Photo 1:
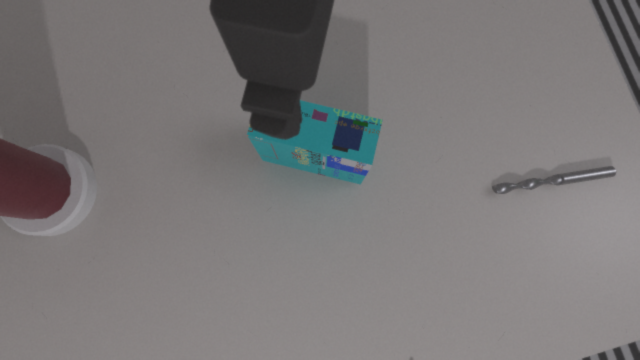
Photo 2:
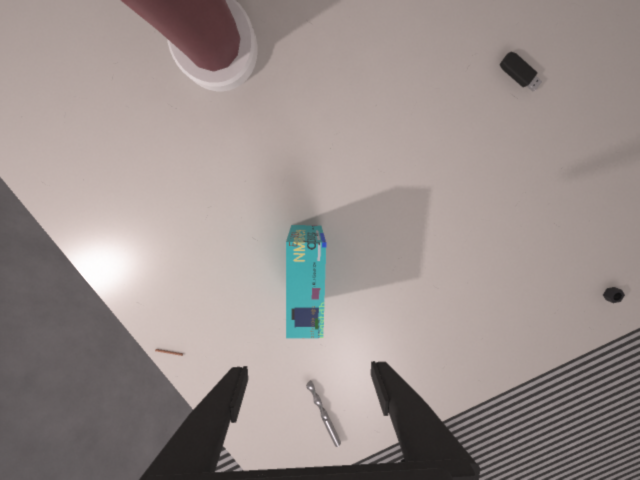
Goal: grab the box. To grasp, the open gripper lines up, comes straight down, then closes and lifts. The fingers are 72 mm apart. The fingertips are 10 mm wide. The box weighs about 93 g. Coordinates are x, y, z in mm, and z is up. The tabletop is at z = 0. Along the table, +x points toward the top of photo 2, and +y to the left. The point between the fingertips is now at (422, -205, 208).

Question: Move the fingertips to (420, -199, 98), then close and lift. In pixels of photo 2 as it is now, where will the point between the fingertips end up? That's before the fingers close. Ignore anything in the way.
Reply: (303, 294)

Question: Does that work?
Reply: No.

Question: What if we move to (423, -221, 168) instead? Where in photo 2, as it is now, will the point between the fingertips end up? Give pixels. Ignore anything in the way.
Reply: (331, 330)

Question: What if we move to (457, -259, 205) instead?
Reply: (402, 311)

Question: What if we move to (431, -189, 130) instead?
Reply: (290, 297)

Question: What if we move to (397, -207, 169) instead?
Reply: (312, 363)

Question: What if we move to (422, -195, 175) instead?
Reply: (295, 338)

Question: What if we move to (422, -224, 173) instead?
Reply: (335, 335)

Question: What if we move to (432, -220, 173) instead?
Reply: (330, 322)

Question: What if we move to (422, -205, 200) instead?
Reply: (309, 362)
